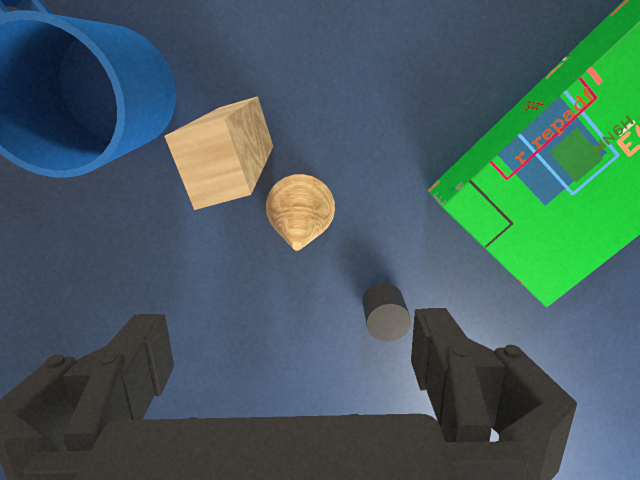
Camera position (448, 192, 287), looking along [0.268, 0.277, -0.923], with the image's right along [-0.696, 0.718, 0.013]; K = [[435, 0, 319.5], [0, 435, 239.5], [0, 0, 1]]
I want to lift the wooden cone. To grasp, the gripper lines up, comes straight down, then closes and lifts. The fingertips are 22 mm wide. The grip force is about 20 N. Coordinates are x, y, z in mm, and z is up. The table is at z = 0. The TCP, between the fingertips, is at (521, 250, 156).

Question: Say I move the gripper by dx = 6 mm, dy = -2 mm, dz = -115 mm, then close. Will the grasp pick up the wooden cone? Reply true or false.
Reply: true

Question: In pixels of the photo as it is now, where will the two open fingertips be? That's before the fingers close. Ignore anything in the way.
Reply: (219, 230) and (362, 227)

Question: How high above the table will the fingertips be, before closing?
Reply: 41 mm

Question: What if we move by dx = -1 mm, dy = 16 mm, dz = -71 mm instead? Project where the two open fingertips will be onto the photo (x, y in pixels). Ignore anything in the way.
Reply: (238, 275) and (405, 272)

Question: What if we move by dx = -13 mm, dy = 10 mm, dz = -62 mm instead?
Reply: (240, 259) and (418, 255)

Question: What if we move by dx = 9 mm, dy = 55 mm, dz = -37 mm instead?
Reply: (275, 373) and (457, 369)

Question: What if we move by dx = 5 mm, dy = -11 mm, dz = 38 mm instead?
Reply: (82, 410) and (399, 403)

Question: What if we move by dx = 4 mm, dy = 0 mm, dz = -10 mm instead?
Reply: (172, 330) and (399, 325)

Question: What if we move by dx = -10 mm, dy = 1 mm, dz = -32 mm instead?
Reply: (209, 283) and (416, 278)

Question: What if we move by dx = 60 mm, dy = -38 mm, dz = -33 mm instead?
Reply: (42, 328) and (239, 324)
